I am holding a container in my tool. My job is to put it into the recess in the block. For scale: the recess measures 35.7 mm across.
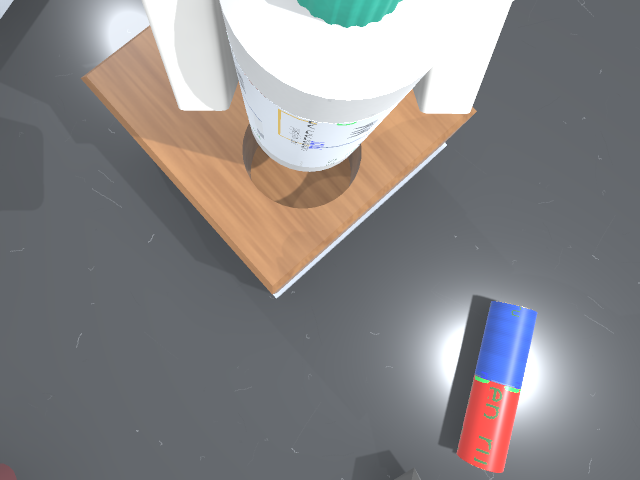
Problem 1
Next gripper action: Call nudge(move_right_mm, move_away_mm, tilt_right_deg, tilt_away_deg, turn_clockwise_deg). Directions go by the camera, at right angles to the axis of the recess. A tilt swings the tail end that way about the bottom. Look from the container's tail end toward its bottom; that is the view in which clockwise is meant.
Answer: nudge(-0.8, -4.6, -3, 7, 0)
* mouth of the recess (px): (302, 149)
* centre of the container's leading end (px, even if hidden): (307, 114)
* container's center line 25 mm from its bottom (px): (316, 81)
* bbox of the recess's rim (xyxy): [242, 92, 361, 208]
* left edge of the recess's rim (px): (242, 144)
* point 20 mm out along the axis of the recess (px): (304, 125)
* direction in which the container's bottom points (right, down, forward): [-0.10, -0.02, 1.00]
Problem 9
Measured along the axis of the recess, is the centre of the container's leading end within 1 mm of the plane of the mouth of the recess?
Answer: no
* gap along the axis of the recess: 1.61 cm
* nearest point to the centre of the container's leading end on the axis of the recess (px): (303, 130)
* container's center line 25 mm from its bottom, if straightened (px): (311, 67)
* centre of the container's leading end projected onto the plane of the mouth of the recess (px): (306, 135)
